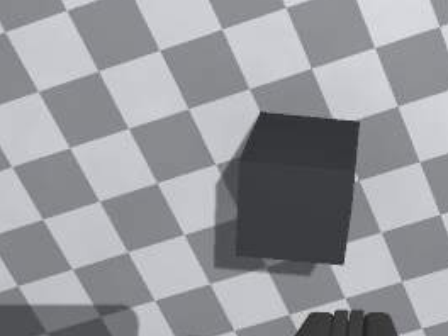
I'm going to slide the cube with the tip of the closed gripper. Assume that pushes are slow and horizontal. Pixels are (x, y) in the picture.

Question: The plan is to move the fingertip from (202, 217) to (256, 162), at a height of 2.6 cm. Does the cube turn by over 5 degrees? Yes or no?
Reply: Yes
